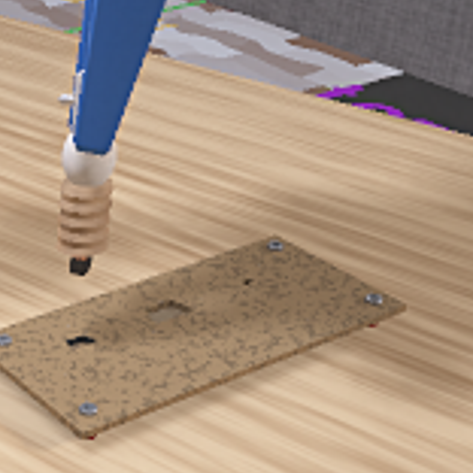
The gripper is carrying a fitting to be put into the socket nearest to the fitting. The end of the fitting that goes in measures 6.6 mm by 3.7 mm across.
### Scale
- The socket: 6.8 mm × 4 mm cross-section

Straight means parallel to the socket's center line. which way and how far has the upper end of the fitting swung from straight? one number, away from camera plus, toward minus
+9°
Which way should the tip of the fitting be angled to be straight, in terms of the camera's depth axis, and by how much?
Away from the camera, 9°
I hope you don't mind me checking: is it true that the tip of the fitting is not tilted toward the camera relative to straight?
No
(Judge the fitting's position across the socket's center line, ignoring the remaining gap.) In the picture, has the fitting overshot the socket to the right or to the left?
It has overshot to the left.
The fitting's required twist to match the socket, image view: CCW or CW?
CW
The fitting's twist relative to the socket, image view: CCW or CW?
CCW
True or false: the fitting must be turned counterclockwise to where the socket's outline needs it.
False
